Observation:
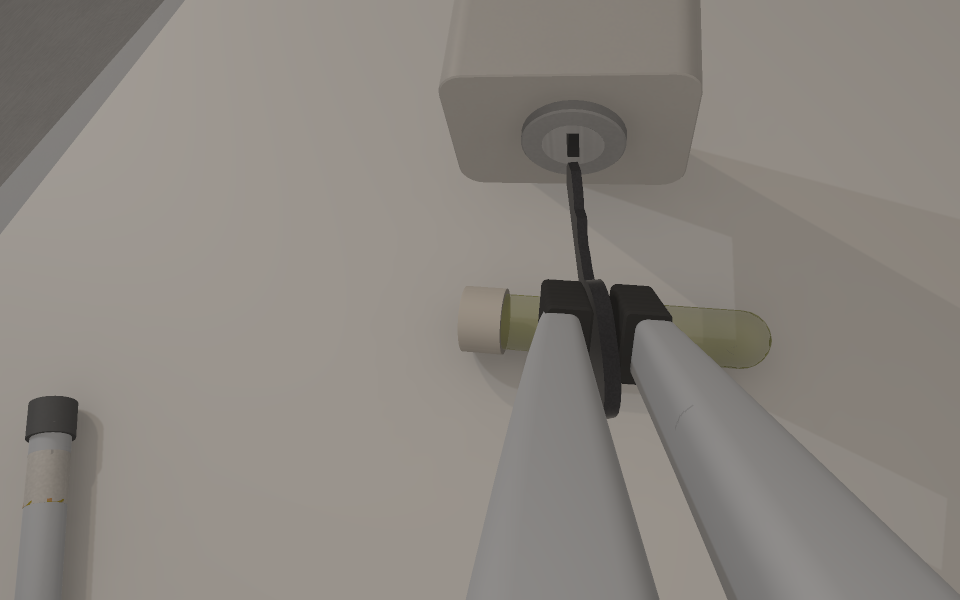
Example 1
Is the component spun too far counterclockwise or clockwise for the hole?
Clockwise

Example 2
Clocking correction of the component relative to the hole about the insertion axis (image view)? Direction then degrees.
CCW 9 deg

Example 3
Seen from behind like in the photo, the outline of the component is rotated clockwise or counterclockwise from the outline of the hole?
clockwise

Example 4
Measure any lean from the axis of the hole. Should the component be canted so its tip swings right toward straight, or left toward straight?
Right

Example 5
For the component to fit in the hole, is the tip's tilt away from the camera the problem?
No

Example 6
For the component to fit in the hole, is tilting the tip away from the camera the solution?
Yes

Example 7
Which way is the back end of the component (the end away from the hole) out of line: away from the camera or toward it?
Away from the camera
